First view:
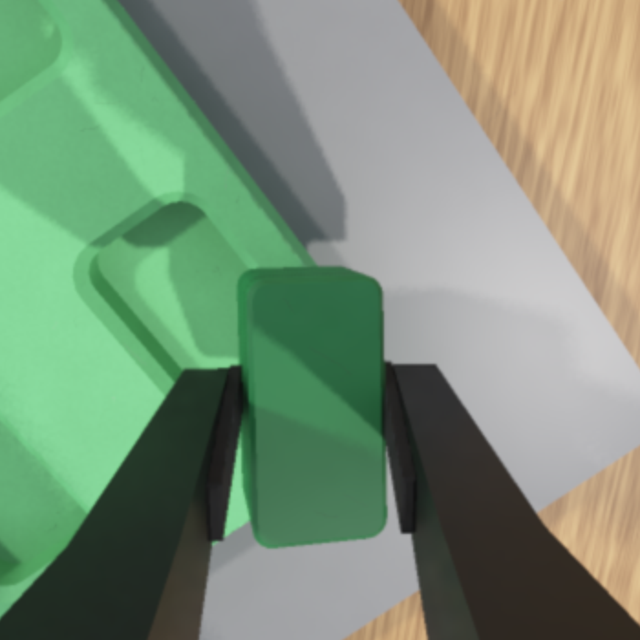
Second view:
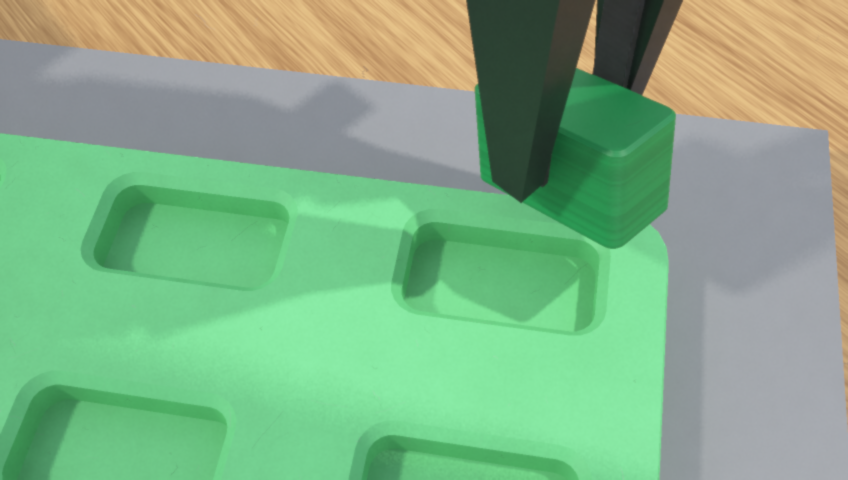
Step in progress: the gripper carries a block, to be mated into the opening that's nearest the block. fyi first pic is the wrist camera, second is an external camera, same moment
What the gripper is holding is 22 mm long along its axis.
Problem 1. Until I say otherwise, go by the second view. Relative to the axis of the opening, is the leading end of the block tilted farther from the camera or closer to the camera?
closer
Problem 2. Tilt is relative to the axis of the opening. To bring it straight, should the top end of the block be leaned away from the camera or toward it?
Lean it 14 degrees toward the camera.
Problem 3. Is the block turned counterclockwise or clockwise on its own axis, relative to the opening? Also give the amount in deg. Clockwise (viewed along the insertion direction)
clockwise, 35°
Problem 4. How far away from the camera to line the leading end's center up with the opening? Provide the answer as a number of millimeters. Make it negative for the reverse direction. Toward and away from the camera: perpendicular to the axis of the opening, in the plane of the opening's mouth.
-10
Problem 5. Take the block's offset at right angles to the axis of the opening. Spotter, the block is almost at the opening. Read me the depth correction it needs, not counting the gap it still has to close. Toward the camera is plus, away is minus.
+10 mm
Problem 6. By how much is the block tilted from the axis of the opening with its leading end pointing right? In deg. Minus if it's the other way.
6
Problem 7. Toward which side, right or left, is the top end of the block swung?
left
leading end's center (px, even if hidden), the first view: (298, 381)
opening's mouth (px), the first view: (206, 325)
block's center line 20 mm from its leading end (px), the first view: (317, 409)
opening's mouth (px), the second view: (501, 269)
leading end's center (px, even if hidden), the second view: (571, 192)
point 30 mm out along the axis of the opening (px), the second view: (508, 179)
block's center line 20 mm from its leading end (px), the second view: (571, 106)
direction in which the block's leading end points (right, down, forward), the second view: [0.09, 0.74, 0.66]
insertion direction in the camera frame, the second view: [0.02, 0.55, 0.83]
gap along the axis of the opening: 15 mm
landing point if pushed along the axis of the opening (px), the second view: (564, 235)
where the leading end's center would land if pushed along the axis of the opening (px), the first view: (299, 345)
